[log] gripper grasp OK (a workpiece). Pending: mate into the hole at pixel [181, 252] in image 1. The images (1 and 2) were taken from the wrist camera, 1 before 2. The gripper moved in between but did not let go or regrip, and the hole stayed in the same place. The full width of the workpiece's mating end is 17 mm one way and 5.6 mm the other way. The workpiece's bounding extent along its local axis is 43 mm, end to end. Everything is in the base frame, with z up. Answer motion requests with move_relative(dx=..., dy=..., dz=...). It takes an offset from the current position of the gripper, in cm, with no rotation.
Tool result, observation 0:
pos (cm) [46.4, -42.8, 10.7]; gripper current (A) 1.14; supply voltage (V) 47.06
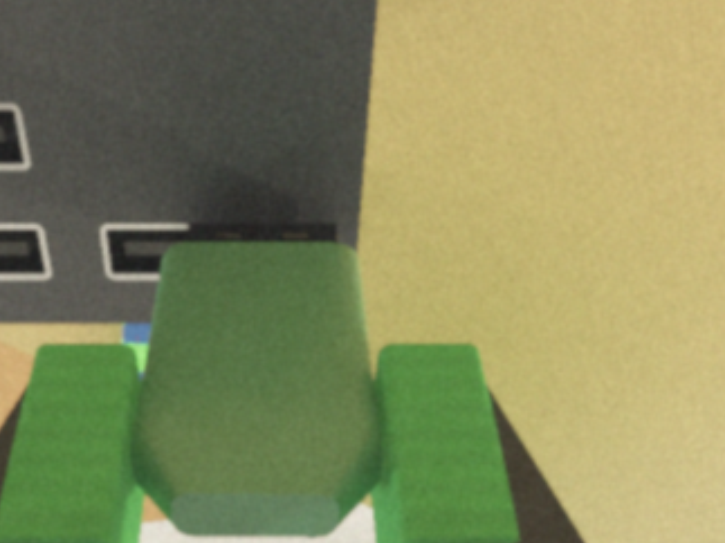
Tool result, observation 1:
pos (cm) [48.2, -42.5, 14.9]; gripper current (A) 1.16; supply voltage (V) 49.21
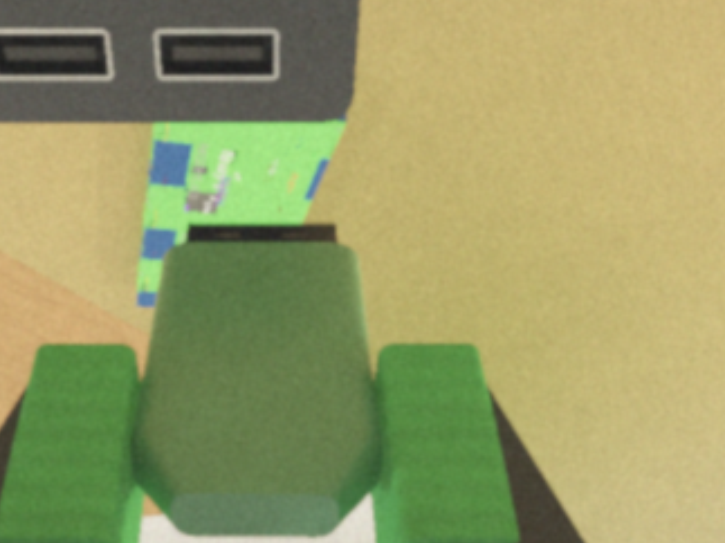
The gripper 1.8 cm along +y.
move_relative(dx=0.0, dy=1.8, dz=0.0)
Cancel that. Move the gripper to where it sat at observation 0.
move_relative(dx=-1.8, dy=-0.3, dz=-4.2)
